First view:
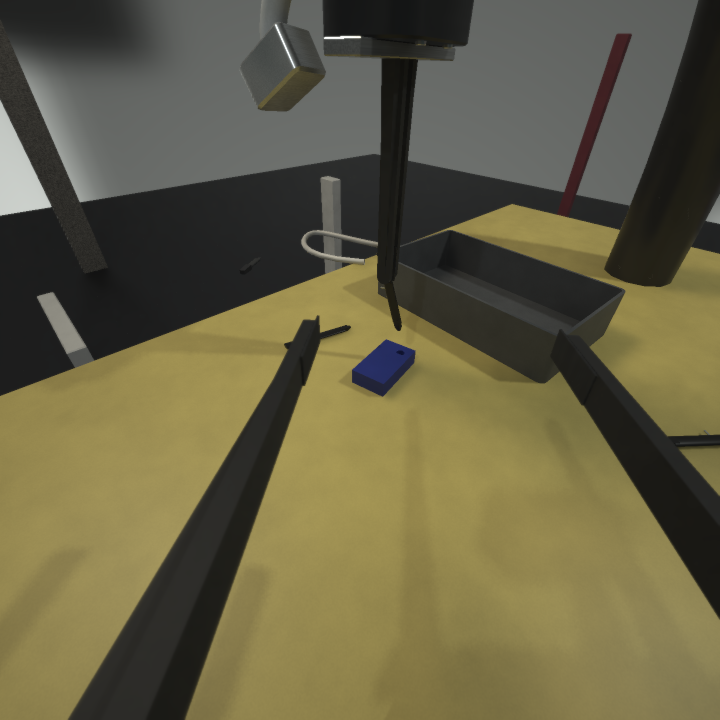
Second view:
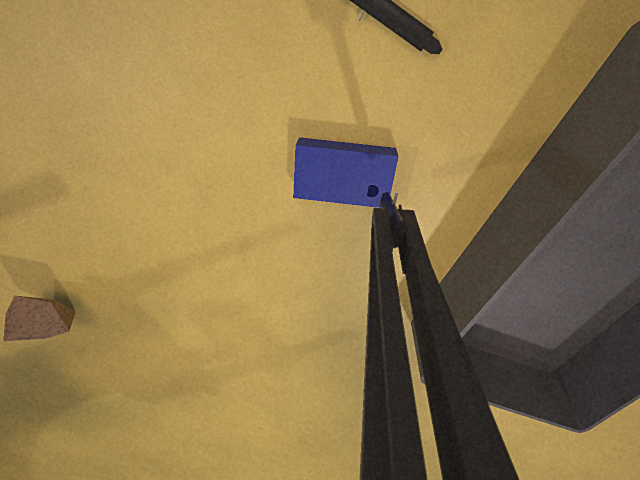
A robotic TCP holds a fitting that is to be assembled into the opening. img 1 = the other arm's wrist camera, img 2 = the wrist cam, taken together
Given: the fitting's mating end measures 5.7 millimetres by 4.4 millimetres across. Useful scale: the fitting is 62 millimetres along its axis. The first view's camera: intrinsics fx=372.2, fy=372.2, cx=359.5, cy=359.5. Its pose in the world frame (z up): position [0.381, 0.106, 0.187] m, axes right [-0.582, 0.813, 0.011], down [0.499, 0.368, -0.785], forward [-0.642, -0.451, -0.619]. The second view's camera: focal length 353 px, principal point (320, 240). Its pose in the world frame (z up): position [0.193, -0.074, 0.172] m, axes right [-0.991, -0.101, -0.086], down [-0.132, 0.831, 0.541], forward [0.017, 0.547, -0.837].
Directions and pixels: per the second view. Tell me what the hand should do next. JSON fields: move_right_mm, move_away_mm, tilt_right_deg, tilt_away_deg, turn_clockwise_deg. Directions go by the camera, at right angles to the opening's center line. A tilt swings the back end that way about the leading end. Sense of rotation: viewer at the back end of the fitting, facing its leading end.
{"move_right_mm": -5.2, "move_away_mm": 3.6, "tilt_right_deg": -2, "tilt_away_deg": 17, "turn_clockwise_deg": -6}
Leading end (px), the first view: (399, 330)
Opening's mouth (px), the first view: (400, 352)
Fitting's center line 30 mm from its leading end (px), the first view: (390, 294)
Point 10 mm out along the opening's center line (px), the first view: (401, 342)
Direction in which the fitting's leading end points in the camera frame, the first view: [0.25, 0.83, 0.50]
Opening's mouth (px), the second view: (372, 191)
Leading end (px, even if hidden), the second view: (384, 198)
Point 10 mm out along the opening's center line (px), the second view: (372, 200)
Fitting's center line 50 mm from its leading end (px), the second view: (394, 224)
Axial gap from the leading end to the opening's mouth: 16.4 mm
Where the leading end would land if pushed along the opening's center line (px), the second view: (382, 182)
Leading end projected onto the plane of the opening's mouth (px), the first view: (397, 348)
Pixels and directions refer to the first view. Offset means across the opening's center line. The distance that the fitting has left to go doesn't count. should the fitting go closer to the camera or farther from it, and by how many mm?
closer to the camera, 5.8 mm
